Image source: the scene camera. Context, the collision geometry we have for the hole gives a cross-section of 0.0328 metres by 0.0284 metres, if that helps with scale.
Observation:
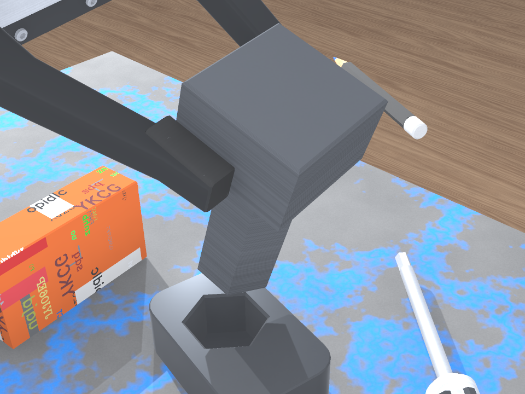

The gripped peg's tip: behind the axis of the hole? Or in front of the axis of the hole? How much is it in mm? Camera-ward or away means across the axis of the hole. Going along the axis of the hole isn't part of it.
Behind, 15 mm
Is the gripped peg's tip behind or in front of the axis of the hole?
Behind
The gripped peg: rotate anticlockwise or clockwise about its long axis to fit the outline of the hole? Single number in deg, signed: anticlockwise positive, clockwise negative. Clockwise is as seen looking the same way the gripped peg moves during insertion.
-17
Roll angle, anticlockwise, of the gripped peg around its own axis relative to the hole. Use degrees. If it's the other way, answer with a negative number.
+17
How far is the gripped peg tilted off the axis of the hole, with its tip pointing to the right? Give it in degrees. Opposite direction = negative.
-11
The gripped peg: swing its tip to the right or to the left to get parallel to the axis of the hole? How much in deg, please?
Right, 11°
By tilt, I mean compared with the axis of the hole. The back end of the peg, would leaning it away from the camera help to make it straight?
Yes
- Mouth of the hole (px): [226, 319]
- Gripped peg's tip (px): [235, 261]
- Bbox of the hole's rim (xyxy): [186, 294, 265, 346]
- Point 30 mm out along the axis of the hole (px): [222, 260]
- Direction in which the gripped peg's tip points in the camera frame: [-0.19, 0.60, 0.77]
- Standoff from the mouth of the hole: 17 mm
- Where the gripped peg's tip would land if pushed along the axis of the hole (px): [237, 293]
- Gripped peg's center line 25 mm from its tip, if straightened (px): [233, 210]
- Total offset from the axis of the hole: 15 mm
